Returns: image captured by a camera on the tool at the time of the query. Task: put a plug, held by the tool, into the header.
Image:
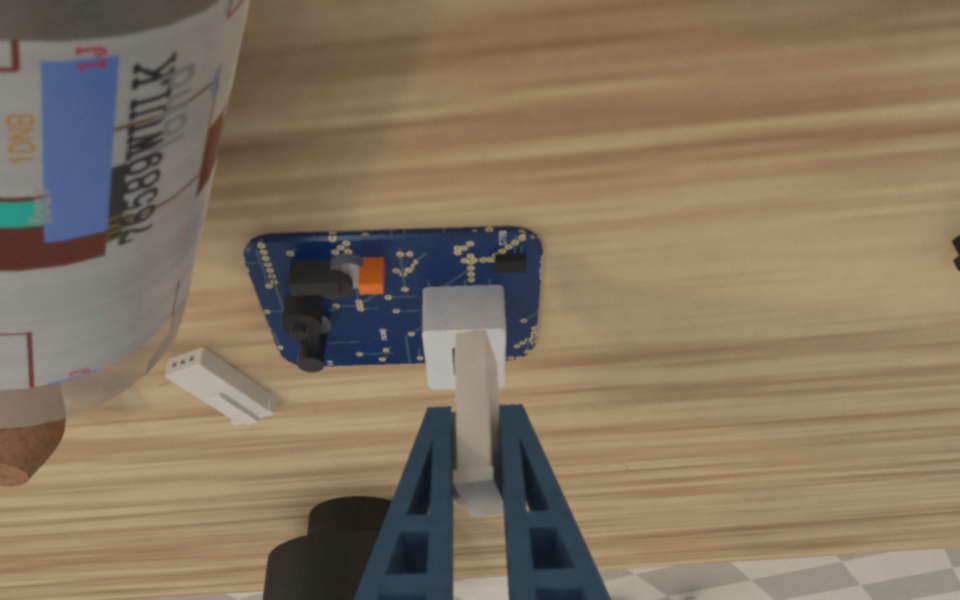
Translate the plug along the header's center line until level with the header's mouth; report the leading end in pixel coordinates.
(473, 261)

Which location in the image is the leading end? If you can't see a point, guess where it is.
(476, 348)

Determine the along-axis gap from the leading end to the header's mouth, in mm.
18 mm

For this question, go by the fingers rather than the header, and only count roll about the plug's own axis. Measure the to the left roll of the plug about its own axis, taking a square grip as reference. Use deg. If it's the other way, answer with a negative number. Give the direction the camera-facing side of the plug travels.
10

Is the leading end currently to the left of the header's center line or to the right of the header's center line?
right

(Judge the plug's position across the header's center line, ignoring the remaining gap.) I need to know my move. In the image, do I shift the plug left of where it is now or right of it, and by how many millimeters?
Left of it, 2 mm

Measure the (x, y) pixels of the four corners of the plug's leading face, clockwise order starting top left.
(454, 332), (485, 328), (497, 363), (467, 367)

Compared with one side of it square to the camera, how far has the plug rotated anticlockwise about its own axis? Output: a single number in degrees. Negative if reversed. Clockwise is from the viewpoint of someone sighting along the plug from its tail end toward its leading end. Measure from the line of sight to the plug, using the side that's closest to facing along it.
10

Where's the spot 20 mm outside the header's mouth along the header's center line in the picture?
(467, 451)

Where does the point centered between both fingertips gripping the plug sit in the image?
(475, 422)

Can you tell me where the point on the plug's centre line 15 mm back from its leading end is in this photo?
(479, 433)

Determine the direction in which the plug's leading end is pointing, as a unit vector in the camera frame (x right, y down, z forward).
[-0.03, -0.80, 0.60]

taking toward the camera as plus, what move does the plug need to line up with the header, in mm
-32 mm

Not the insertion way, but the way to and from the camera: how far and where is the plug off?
32 mm too close to the camera

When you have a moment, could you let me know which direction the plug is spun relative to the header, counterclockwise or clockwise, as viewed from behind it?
Counterclockwise

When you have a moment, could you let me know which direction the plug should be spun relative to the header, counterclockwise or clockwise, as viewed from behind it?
Clockwise

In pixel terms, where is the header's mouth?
(465, 361)

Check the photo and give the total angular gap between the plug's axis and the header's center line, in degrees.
0°
